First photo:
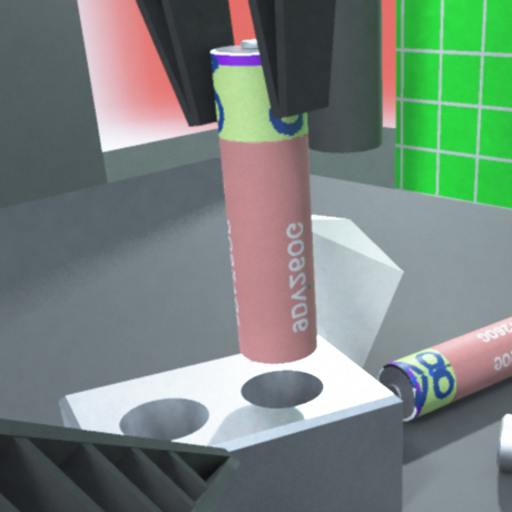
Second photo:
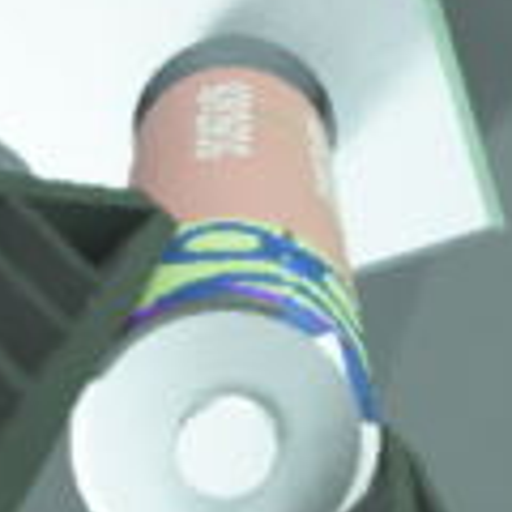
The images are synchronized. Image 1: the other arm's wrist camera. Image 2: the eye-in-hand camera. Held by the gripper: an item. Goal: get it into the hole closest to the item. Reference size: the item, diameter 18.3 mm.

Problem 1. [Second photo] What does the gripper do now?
It's lined up and straight, so push it straight in.

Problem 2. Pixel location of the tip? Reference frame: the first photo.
(279, 348)

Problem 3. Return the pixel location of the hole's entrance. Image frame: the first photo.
(282, 388)

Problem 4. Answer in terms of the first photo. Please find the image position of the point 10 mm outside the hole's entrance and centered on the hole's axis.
(279, 350)

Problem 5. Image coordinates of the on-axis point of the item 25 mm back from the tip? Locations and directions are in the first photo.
(271, 245)

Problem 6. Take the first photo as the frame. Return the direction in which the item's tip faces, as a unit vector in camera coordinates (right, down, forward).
[0.03, 0.88, 0.48]

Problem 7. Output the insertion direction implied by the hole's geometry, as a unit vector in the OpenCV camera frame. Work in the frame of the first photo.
[0.03, 0.88, 0.48]

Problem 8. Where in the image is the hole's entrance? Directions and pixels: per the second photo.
(234, 135)

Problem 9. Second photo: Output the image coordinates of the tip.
(232, 162)

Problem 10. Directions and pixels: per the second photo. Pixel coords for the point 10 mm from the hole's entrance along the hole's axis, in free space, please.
(233, 162)

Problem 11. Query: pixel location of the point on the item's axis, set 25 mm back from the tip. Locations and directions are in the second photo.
(230, 243)

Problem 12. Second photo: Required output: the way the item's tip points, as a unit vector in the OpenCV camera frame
[-0.10, -0.21, 0.97]

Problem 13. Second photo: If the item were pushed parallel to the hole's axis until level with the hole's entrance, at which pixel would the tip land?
(233, 135)

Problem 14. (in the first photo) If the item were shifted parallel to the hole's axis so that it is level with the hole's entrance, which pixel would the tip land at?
(281, 388)
